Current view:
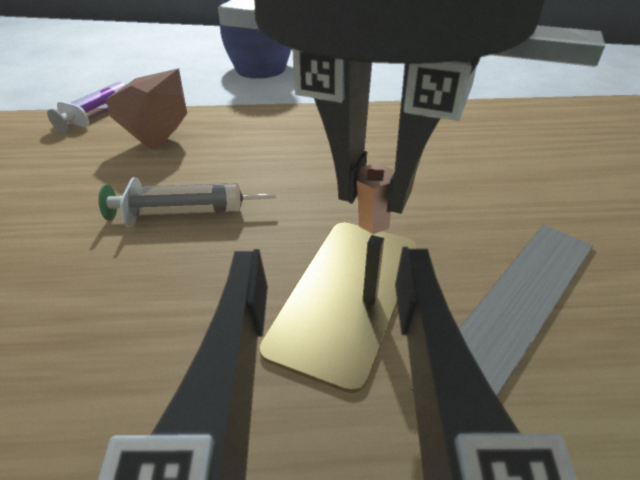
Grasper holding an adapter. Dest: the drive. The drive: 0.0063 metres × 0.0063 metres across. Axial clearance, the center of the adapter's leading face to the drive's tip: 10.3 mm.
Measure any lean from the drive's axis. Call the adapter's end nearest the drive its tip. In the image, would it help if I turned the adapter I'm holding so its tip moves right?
No
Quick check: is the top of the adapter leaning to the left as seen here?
Yes.
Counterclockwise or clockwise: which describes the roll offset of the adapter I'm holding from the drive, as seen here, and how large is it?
Counterclockwise, 12°.
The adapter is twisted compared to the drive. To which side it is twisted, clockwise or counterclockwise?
Counterclockwise
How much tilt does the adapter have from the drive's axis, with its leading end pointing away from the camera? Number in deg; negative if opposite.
10
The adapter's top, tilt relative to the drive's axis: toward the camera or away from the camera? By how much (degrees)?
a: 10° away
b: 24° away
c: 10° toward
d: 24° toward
c
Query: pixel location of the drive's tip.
[375, 240]
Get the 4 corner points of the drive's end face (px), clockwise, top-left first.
[371, 234], [384, 237], [380, 246], [366, 242]
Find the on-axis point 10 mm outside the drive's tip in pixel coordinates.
[377, 222]
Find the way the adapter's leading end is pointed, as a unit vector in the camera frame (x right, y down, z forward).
[0.09, 0.64, 0.76]
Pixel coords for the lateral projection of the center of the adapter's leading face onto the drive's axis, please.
[377, 222]
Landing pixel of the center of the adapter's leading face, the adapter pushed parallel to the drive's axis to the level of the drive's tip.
[373, 239]
